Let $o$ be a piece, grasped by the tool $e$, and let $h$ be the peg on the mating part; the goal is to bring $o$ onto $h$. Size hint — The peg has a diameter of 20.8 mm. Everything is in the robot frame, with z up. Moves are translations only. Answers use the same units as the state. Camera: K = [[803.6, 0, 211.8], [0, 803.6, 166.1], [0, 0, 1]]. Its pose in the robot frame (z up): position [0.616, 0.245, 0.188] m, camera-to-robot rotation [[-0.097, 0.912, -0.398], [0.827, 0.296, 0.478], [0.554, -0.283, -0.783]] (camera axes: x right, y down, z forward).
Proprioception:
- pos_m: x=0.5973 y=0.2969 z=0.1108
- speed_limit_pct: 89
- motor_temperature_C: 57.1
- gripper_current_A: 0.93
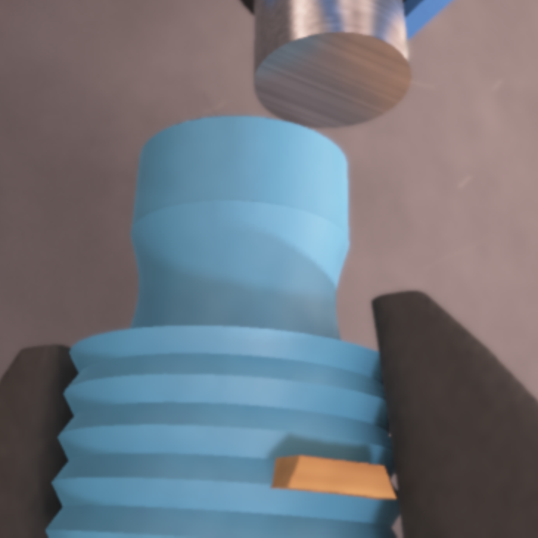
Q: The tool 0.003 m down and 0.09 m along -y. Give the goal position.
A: x=0.5973 y=0.2069 z=0.1078
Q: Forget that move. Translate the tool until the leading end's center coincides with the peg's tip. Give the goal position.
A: x=0.5838 y=0.3067 z=0.1156
